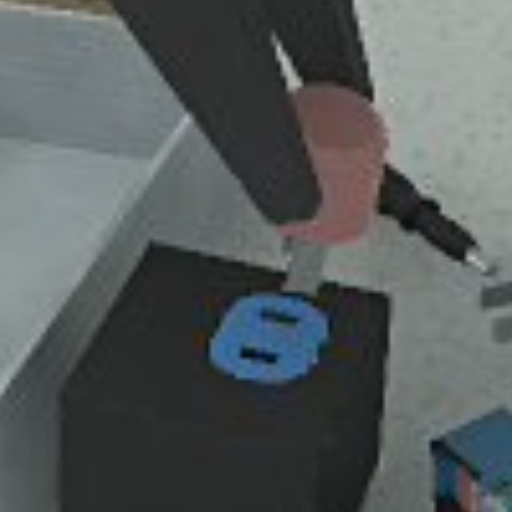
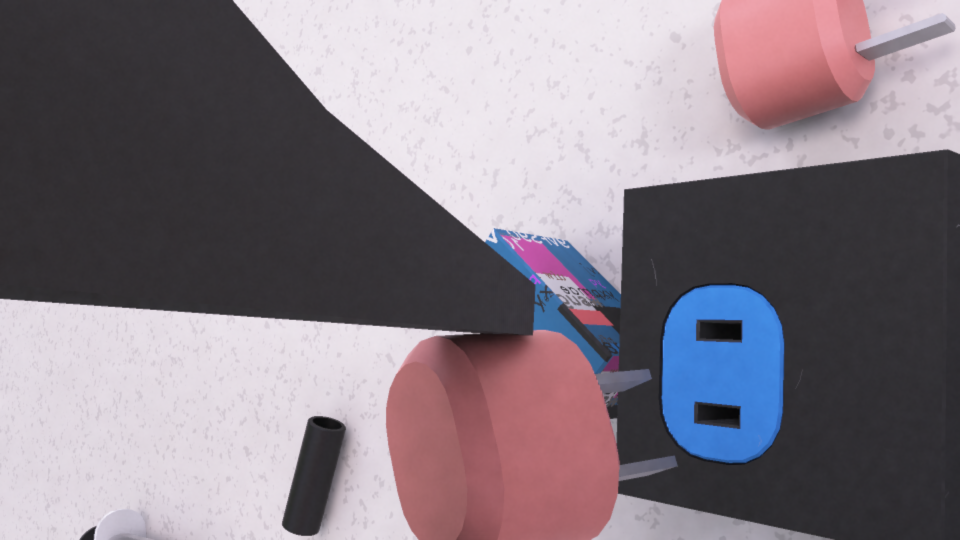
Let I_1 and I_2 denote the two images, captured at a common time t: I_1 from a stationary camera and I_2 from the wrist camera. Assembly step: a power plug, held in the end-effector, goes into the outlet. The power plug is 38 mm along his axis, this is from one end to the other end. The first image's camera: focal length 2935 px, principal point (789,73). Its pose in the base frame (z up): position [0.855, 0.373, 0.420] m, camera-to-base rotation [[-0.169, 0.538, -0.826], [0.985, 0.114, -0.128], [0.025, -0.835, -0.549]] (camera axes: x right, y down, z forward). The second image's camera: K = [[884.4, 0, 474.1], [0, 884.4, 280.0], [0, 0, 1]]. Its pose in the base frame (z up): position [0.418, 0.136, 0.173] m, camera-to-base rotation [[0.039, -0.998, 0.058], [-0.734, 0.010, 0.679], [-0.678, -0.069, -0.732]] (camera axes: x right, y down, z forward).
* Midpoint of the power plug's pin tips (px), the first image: (298,272)
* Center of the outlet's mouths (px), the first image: (269,336)
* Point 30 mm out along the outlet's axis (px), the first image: (275,218)
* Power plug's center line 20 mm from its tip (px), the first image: (316,192)
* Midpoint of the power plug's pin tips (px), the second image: (650,422)
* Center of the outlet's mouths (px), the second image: (717,372)
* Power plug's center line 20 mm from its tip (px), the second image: (542,437)
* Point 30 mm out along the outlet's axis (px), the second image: (583,372)
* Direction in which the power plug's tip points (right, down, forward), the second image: [0.83, -0.01, 0.56]
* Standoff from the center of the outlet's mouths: 12 mm
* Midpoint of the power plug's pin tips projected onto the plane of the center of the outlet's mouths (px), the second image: (698,419)
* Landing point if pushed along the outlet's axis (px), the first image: (296,317)
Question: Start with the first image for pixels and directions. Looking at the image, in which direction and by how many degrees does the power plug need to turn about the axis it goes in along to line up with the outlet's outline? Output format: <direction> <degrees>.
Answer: clockwise 21
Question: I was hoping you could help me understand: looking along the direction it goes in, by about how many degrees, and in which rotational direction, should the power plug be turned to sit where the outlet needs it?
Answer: 21° clockwise
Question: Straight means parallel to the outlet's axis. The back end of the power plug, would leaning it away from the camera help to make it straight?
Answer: No
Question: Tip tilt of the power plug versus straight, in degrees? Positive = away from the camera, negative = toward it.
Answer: -3°
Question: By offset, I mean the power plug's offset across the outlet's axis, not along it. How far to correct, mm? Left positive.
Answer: 5 mm
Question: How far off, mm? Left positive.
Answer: -5 mm
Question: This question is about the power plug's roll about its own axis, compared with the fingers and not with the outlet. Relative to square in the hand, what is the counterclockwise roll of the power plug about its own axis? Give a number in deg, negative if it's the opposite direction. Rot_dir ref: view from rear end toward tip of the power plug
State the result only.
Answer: +21
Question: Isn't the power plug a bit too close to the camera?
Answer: No
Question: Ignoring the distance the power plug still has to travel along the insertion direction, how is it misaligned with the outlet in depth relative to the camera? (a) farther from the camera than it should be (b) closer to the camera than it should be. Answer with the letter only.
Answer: a
